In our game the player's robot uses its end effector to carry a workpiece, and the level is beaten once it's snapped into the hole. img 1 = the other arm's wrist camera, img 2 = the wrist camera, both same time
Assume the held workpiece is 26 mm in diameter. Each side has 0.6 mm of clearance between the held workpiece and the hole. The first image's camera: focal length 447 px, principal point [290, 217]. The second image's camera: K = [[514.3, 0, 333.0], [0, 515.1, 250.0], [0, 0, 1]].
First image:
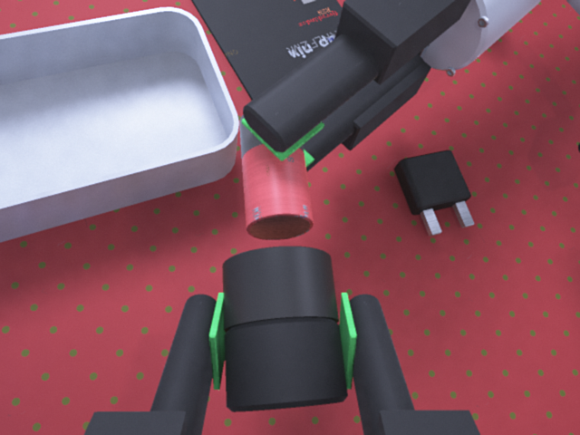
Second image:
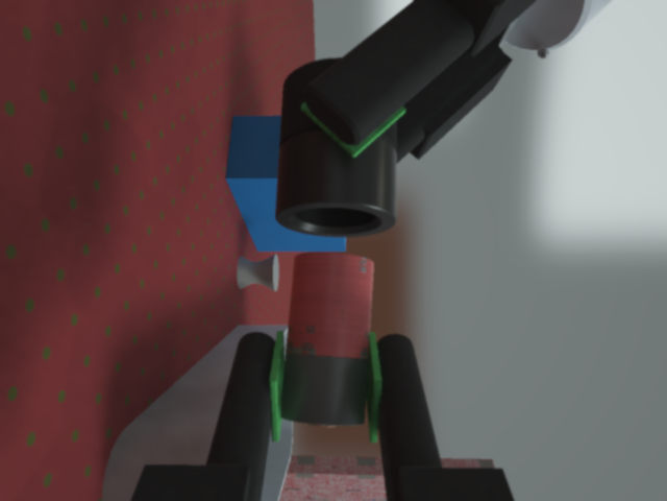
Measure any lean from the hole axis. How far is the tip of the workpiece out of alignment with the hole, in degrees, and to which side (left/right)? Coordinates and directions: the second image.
2 degrees, right
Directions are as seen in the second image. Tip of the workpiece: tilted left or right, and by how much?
Right by 2°
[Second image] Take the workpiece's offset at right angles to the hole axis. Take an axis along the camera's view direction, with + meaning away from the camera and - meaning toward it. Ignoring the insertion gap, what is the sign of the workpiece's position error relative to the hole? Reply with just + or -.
-
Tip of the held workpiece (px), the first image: [280, 228]
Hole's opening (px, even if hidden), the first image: [277, 262]
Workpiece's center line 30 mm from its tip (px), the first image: [273, 161]
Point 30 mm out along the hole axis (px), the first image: [271, 190]
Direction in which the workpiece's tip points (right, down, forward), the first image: [0.10, 0.91, -0.40]
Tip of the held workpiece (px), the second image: [334, 260]
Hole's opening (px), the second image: [335, 222]
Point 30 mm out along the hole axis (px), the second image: [332, 311]
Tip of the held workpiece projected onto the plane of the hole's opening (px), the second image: [335, 220]
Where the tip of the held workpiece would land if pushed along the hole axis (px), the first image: [282, 262]
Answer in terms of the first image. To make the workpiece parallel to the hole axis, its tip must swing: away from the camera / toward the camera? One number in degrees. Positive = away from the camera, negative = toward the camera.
+2
